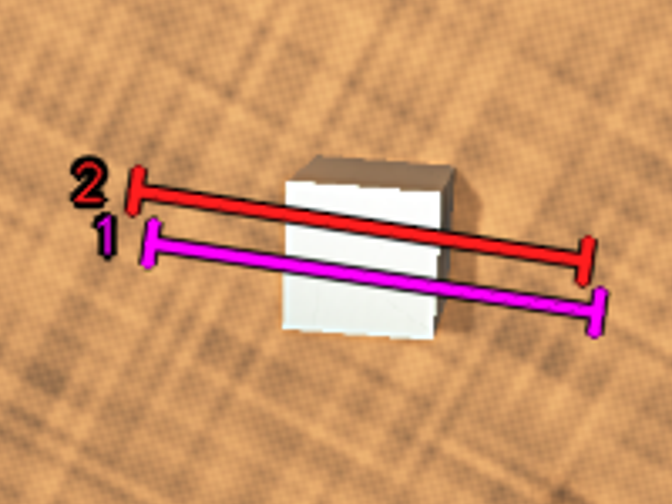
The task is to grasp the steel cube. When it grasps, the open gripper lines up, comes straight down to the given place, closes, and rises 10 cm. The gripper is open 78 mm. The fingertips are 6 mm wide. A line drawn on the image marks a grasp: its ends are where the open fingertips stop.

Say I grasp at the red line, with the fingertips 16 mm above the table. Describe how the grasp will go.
It's held firmly, and lifts cleanly.
